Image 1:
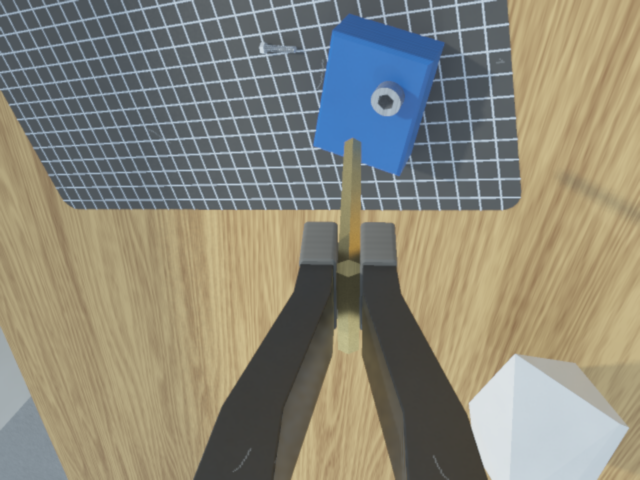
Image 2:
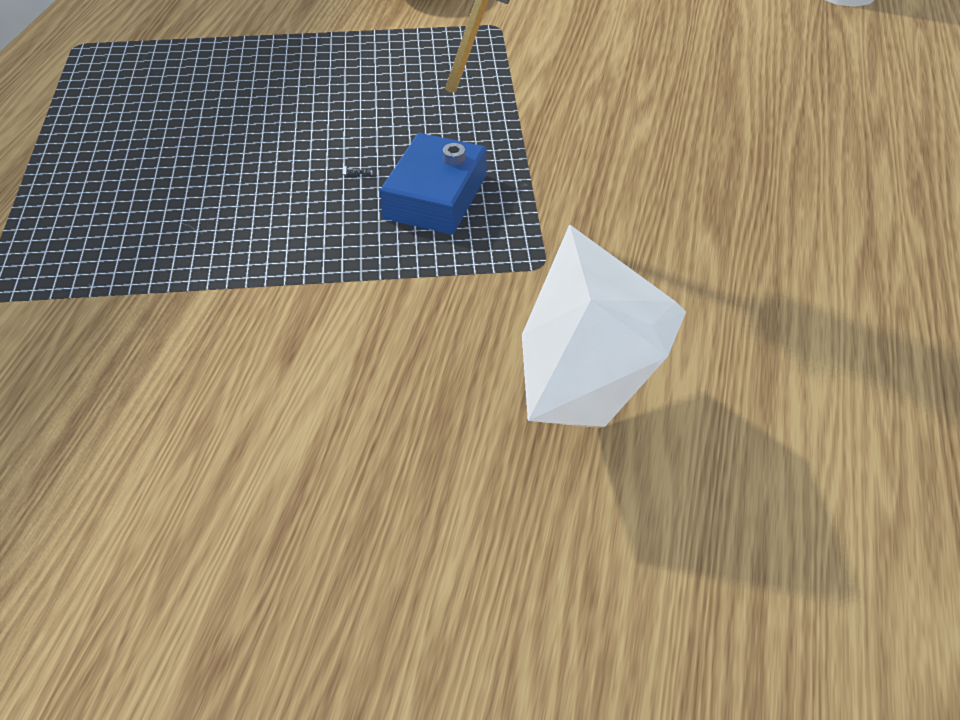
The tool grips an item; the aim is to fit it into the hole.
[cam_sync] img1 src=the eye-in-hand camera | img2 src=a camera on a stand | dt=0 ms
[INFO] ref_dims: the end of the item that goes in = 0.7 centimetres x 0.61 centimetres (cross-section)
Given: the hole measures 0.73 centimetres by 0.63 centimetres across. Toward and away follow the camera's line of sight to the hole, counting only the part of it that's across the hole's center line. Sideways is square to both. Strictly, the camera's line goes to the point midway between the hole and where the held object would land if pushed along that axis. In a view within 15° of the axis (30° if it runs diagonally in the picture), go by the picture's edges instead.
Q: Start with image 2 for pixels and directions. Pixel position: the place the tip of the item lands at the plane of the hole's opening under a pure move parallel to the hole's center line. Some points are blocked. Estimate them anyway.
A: x=452, y=148
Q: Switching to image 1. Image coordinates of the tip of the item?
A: x=352, y=145
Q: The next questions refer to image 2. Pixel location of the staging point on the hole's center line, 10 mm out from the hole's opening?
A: x=453, y=134
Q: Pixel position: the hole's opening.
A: x=453, y=149
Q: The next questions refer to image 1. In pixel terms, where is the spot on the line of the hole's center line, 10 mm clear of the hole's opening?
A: x=378, y=113
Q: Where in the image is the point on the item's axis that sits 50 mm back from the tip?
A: x=350, y=227
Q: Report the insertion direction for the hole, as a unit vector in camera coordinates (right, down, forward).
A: [0.37, -0.60, 0.71]
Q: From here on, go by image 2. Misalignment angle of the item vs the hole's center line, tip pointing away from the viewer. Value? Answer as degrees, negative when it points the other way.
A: 1
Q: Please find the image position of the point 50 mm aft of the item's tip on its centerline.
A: x=479, y=5
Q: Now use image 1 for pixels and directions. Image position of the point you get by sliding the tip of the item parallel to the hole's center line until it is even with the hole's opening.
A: x=383, y=100
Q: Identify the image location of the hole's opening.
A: x=385, y=102
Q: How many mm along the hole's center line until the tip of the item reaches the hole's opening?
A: 37.9 mm
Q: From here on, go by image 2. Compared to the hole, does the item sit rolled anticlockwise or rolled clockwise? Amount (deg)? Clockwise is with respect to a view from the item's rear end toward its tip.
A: Anticlockwise, 11°
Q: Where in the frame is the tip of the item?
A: x=450, y=89
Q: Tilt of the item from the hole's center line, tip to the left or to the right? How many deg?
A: Left, 18°
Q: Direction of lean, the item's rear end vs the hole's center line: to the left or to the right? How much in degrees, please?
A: Right, 18°
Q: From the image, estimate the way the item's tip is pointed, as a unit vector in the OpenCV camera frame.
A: [-0.31, 0.63, 0.71]
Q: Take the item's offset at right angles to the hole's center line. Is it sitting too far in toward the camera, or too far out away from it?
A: Too far out away from it
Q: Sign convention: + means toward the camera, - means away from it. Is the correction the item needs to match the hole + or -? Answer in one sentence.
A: The correction is +.
